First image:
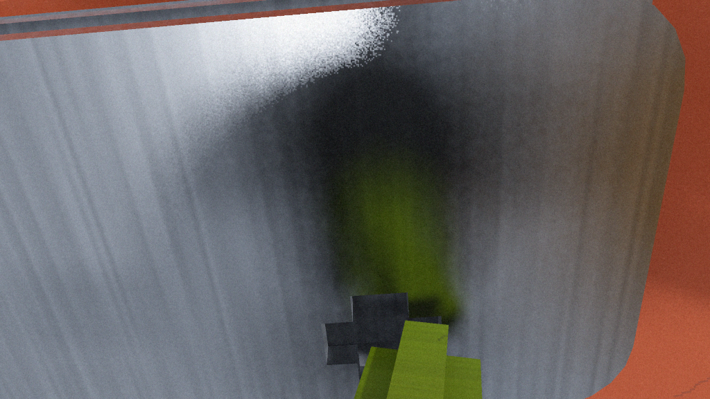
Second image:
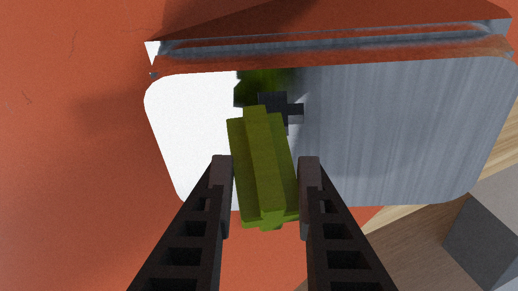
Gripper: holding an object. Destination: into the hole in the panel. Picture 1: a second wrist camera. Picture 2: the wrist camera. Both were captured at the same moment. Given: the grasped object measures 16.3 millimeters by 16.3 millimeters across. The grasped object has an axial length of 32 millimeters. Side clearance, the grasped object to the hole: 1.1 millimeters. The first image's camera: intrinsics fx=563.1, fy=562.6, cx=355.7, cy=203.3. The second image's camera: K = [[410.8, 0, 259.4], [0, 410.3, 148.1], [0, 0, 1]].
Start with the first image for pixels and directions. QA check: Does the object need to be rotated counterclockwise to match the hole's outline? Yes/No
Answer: Yes
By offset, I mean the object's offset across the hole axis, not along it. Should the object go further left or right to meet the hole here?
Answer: left
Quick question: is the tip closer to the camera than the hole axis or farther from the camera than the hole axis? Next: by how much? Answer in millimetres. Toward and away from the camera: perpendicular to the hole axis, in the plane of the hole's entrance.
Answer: Farther, 2.4 mm
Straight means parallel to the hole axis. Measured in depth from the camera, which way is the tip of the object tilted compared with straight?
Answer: Away from the camera
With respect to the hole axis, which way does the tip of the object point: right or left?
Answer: Right
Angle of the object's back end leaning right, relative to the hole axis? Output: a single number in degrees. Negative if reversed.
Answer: -9
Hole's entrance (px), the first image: (382, 341)
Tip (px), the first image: (424, 369)
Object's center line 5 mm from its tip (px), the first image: (421, 387)
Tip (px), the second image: (253, 119)
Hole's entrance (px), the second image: (273, 115)
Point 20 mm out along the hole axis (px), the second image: (274, 163)
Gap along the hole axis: 4.2 mm
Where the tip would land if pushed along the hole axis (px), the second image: (253, 110)
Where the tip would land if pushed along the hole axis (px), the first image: (421, 349)
